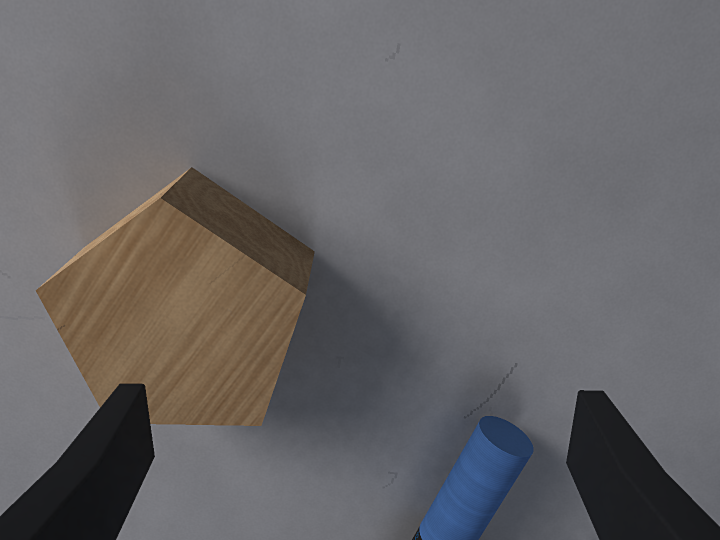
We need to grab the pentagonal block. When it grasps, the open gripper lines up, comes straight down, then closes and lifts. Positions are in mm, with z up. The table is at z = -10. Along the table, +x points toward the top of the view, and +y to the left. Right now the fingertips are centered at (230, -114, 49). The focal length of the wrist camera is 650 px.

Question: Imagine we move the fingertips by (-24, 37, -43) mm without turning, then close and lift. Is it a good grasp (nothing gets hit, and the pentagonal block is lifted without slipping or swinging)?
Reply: Yes

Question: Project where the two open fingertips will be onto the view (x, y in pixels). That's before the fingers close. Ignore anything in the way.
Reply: (69, 396) and (364, 400)

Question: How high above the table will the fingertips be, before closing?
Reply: 15 mm

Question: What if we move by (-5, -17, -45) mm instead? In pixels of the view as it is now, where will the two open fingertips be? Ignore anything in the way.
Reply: (277, 326) and (584, 330)
